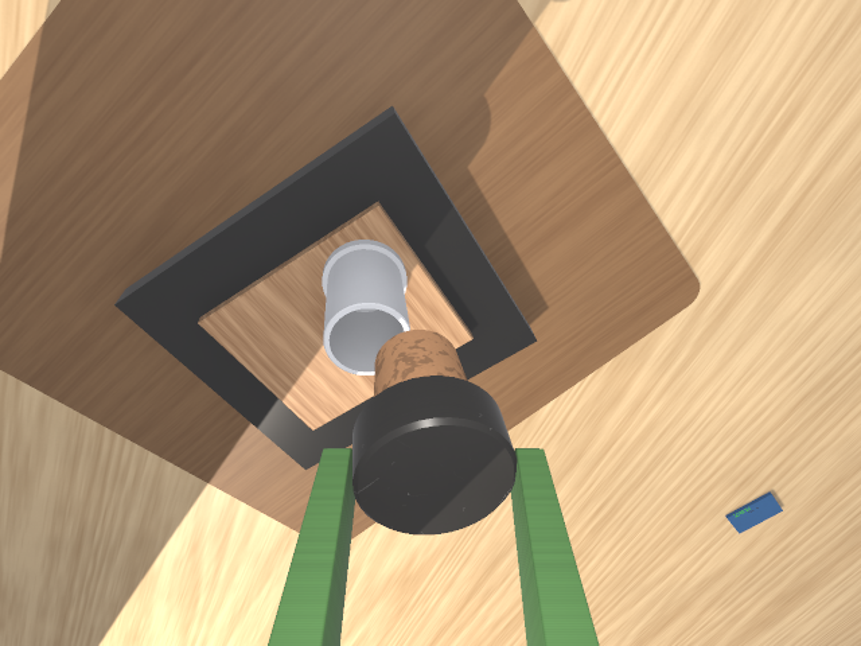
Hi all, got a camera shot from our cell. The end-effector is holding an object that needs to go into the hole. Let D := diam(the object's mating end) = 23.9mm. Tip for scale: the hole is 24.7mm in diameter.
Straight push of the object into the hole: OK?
No. Move the object 13.2 mm left and 13.8 mm away from the camera. Then slide it straight in.
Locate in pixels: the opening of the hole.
[368, 341]
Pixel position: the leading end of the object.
[416, 364]
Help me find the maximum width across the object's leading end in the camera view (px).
83 px
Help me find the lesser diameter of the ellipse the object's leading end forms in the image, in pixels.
67 px
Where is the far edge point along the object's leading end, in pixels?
[419, 396]
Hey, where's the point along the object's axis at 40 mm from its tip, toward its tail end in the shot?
[437, 483]
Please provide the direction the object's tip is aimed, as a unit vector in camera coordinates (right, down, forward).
[-0.13, -0.53, 0.84]
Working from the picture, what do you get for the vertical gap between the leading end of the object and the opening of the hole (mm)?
33.8 mm
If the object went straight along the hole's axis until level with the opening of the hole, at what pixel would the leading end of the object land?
[405, 300]
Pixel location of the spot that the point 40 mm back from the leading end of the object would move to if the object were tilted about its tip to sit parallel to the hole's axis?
[437, 483]
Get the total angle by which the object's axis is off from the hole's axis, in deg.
0°
